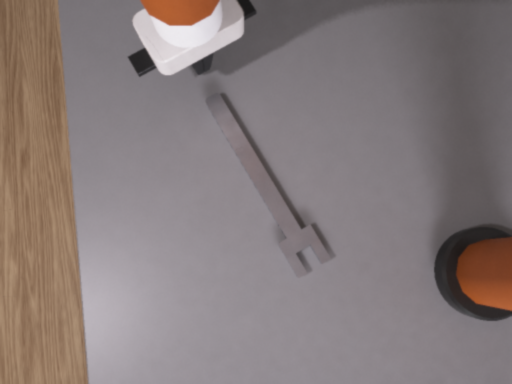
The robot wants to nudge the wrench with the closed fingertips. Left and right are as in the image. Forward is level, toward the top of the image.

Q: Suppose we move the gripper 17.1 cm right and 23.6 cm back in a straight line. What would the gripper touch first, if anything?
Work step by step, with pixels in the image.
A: Path of the gripper's tip: (201, 68) to (371, 296)
Height above the table: 0.6 cm to 0.6 cm
After 2.7 cm, a finger hits the wrench at (214, 93).
Answer: The wrench
